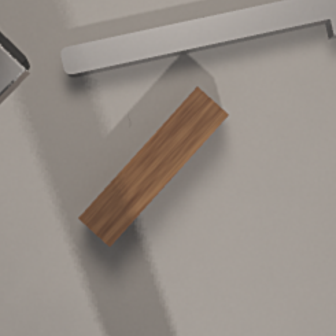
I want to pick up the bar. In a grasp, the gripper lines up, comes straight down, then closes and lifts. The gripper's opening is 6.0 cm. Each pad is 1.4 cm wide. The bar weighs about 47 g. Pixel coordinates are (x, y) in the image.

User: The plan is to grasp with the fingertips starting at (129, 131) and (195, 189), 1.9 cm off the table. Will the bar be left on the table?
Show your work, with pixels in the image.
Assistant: Way in: clear.
The fingers overlap it by 0.4 cm from their tips.
Width at the pads: 2.8 cm
Once gripped, the pads press on it head-on.
Weight: about 47 g
Center of mass: (154, 166), 0.7 cm horizontally from the middle of where it's gripped
The pads can hold that.
Answer: No
